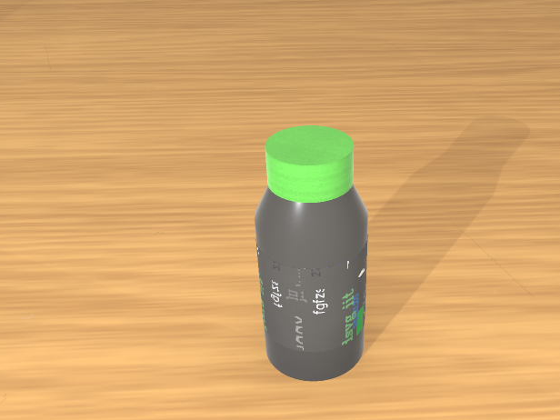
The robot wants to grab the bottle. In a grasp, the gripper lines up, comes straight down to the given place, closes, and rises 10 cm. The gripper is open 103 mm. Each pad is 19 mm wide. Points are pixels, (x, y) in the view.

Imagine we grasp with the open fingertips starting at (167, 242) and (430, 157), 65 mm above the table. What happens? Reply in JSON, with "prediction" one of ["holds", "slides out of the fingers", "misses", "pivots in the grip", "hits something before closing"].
{"prediction": "holds"}
